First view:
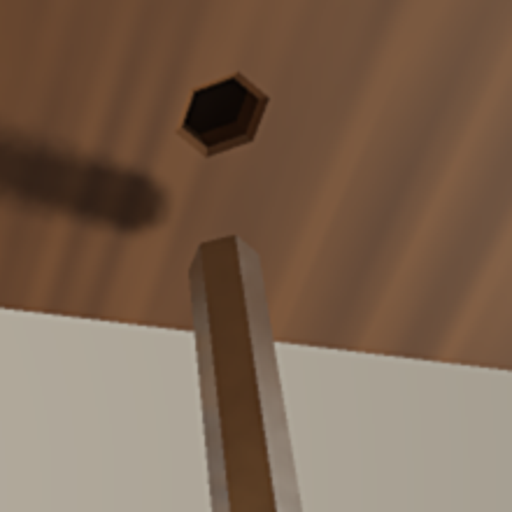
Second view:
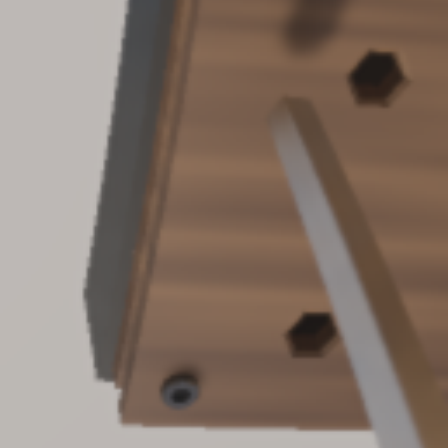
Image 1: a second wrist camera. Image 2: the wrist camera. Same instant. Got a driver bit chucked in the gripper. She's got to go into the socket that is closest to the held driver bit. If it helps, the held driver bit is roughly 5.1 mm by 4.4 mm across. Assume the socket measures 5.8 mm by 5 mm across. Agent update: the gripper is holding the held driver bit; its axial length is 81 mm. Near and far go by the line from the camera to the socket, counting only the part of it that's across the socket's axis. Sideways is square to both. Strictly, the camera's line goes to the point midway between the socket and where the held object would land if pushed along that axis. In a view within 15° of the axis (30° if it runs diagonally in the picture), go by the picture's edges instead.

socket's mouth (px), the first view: [221, 115]
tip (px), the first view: [222, 260]
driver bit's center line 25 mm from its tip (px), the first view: [249, 459]
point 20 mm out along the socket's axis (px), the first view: [299, 224]
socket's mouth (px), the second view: [379, 77]
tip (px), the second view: [292, 119]
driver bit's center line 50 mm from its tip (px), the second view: [407, 413]
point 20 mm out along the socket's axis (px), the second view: [445, 188]
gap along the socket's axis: 5.1 mm
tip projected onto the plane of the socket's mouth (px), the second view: [279, 92]
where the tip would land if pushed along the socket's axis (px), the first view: [206, 232]
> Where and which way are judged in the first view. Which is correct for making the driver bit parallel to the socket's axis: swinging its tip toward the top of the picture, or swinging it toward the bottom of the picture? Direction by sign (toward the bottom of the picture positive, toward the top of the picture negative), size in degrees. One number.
6
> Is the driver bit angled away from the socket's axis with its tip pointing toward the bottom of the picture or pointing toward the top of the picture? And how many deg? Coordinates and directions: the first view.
up, 6 deg
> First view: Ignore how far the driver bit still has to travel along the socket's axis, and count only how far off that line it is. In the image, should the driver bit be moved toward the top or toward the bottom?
Top
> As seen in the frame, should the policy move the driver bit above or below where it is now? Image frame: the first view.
Above
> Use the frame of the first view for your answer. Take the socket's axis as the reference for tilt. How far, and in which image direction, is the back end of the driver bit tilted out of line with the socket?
9° to the left
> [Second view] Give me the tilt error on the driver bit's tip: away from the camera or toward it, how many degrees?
Away from the camera, 10°
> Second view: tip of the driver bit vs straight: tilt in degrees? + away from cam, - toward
+10°
